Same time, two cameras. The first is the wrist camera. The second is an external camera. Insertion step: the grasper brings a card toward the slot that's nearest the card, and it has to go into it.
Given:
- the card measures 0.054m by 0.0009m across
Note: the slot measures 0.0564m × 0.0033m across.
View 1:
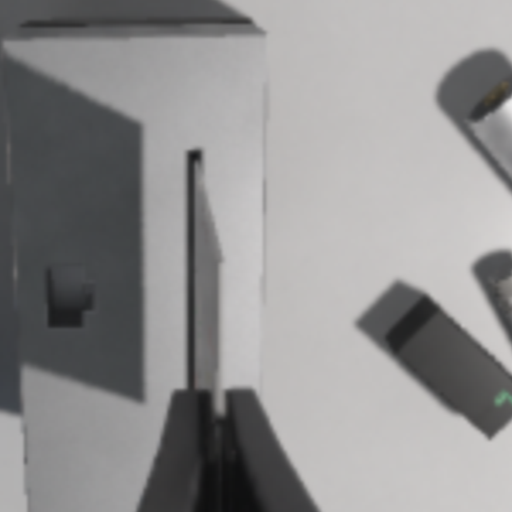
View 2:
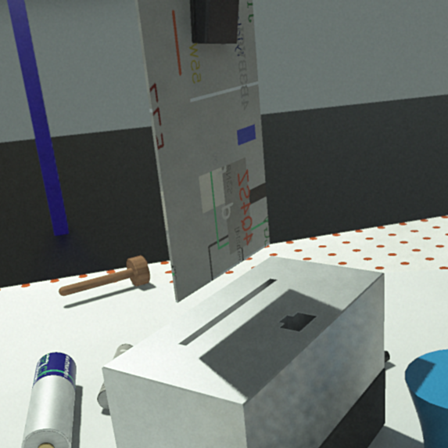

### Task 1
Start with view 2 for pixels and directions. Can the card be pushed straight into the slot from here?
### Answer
Yes. It's lined up and straight, so slide it straight in.
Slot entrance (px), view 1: (194,295)
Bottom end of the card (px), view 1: (196,308)
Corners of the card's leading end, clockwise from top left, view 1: (193,169), (198,169), (198,437), (194,437)
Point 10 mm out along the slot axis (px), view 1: (195,307)
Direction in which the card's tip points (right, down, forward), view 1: [0.01, -0.37, 0.93]
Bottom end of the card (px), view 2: (227,271)
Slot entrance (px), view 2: (232,308)
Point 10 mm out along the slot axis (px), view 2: (229,281)
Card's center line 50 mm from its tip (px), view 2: (211,116)
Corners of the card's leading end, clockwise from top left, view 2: (178,301), (265,245), (267,246), (180,301)
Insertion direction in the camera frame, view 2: [0.05, 0.91, 0.41]
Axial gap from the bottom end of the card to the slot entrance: 14 mm
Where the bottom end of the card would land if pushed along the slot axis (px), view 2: (230,309)
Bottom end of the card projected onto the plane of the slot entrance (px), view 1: (194,290)
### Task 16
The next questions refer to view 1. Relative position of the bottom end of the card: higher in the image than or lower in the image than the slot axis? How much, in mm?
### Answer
Higher, 1 mm
